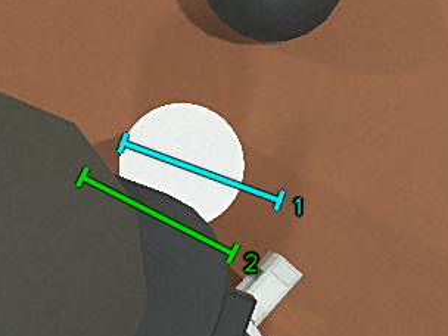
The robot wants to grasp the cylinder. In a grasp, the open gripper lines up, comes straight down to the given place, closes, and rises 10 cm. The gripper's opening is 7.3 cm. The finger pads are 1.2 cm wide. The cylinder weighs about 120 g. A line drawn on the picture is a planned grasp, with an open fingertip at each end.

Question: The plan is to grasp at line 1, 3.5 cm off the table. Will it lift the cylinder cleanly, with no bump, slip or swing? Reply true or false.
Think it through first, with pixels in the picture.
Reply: Open fingertips: (123, 142) and (279, 200)
Way in: clear.
The fingers overlap it by 2.7 cm from their tips.
Width at the pads: 5.1 cm
Once gripped, the pads press on it head-on.
Weight: about 120 g
Center of mass: (181, 168), 0.2 cm horizontally from the middle of where it's gripped
The pads can hold that.
Answer: true
